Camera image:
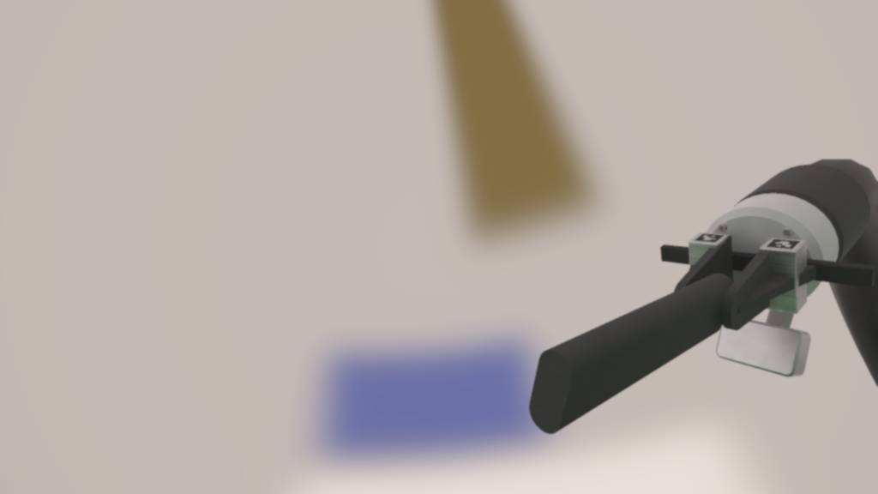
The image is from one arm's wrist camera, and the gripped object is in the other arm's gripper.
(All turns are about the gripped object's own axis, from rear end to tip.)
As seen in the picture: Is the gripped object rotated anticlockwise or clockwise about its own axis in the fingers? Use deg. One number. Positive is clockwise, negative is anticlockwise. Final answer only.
16
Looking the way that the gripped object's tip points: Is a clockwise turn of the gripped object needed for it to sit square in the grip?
yes
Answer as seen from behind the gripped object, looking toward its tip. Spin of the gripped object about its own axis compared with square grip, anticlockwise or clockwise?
anticlockwise
